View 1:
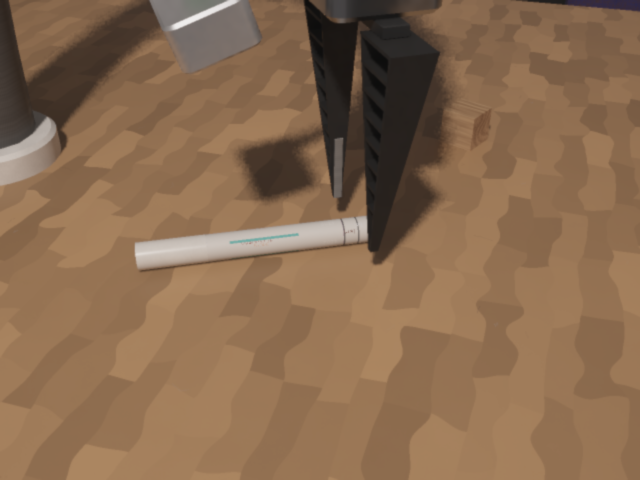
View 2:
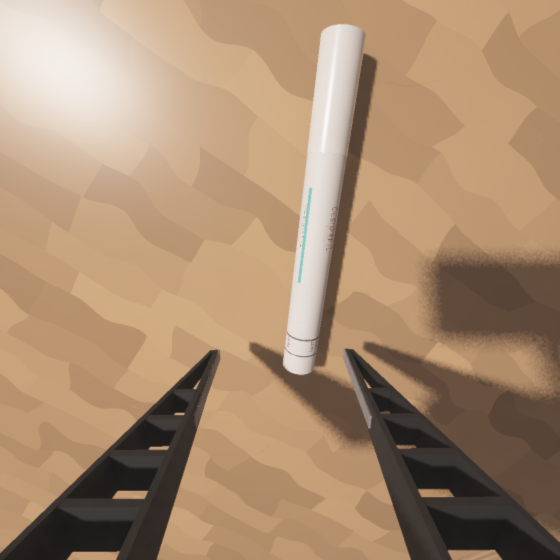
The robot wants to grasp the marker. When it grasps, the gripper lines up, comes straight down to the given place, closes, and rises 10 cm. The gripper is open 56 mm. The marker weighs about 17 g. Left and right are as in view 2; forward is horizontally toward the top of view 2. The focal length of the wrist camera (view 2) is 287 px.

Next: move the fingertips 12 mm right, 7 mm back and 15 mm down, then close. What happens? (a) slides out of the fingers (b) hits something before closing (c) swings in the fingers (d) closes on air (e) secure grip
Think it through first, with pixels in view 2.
Open fingertips: (250, 349) and (359, 348)
Their height above the table: 7 mm
Way in: clear.
The fingers overlap it by 10 mm from their tips.
Width at the pads: 15 mm
Once gripped, the pads press on it head-on.
Weight: about 17 g
Center of mass: (317, 227), 62 mm horizontally from the middle of where it's gripped
The pads can hold that.
Answer: e

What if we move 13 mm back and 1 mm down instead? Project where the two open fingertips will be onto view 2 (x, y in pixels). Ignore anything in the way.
(222, 377) and (341, 376)

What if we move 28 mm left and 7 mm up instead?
(153, 363) and (282, 362)
